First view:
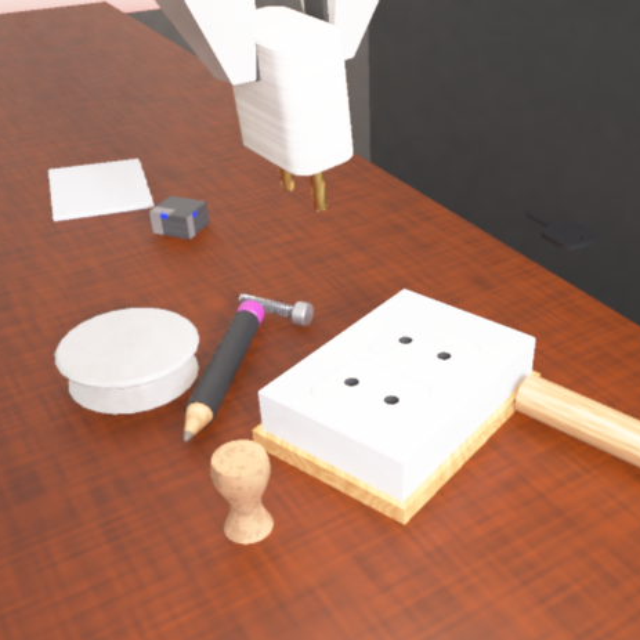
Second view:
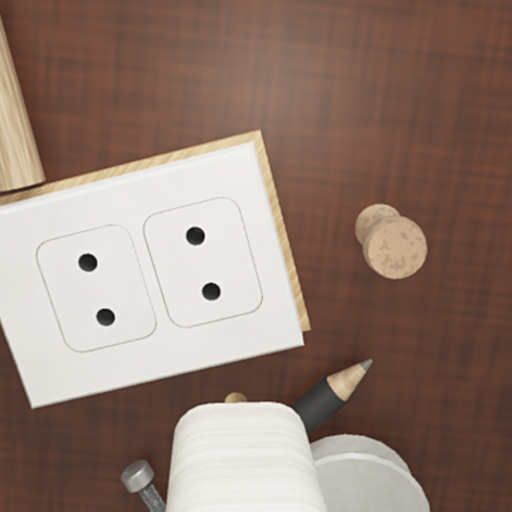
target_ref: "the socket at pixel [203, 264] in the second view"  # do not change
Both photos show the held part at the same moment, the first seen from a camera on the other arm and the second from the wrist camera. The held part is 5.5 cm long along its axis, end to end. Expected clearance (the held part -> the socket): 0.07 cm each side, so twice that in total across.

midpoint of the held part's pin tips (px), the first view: [304, 198]
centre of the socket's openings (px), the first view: [371, 390]
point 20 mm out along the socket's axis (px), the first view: [370, 347]
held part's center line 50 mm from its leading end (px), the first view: [281, 41]
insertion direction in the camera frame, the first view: [-0.01, 0.81, 0.59]
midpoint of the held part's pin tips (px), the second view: [235, 444]
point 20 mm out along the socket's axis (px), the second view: [196, 283]
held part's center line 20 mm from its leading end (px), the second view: [239, 509]
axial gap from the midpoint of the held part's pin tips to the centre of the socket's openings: 76.6 mm
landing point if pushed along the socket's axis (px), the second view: [247, 311]
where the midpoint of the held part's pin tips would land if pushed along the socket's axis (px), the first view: [316, 385]
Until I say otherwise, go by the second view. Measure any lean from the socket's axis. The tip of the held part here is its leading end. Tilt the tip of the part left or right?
Right
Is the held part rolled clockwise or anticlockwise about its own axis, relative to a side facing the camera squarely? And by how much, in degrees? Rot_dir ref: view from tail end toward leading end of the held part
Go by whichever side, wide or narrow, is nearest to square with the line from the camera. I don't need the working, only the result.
clockwise, 4.0°
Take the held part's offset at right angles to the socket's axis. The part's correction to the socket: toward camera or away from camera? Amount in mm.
Toward camera, 12.5 mm.
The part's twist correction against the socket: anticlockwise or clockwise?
The twist correction is anticlockwise.
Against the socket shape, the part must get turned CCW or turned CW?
CCW
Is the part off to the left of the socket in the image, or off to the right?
It's off to the right.
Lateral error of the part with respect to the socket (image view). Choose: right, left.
Right
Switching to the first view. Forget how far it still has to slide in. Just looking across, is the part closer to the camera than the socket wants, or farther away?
farther away
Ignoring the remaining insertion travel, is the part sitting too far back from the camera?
Yes.
